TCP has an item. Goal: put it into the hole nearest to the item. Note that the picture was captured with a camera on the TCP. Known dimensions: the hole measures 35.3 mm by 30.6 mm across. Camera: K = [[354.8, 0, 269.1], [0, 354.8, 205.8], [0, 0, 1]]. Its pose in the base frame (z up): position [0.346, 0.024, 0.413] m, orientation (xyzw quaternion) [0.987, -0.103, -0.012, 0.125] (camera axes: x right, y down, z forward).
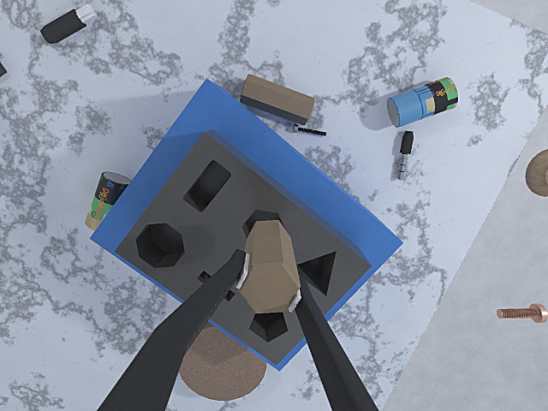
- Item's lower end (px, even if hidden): x=268, y=238
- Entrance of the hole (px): x=263, y=230
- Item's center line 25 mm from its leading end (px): x=268, y=251

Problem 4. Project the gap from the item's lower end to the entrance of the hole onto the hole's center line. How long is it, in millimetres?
Unclear from this far: roughly 19 to 48 mm. A closer look would settle it.
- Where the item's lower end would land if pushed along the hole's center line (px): x=268, y=222
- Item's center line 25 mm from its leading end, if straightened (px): x=268, y=252

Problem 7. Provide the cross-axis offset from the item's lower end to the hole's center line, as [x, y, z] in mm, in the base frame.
[-4.9, -5.4, 0.0]

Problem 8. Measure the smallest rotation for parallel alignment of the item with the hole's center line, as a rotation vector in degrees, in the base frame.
[0, -1, 0]

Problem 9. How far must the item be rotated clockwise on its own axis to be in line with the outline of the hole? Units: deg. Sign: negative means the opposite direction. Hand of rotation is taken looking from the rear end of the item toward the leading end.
13

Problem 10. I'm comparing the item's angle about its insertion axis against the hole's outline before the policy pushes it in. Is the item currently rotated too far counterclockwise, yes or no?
Yes.

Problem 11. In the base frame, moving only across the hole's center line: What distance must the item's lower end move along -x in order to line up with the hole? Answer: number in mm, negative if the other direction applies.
4.9

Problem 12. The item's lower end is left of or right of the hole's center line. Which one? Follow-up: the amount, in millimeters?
3.5 mm right

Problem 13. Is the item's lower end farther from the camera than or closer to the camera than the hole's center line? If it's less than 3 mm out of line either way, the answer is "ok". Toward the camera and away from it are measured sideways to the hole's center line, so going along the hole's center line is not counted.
Closer

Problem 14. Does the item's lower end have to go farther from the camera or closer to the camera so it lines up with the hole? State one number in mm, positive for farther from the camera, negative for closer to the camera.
6.4
